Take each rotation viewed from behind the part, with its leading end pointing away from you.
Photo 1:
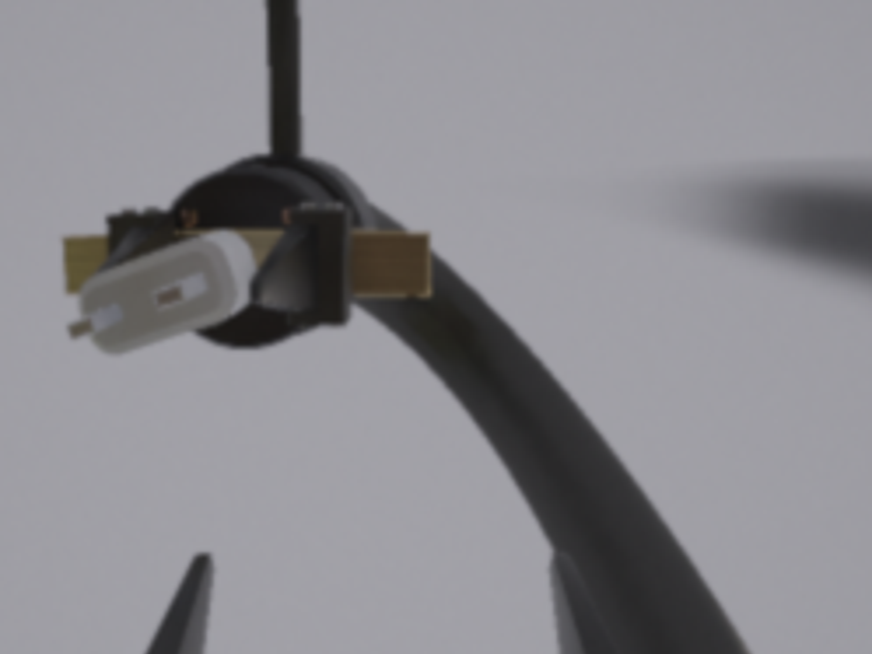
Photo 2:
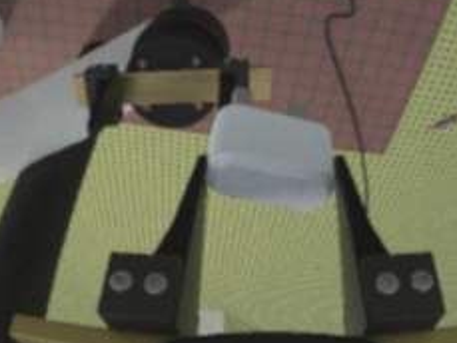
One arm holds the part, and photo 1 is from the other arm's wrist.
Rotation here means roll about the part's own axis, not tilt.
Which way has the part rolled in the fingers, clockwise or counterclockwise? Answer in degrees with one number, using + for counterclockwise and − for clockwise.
-18
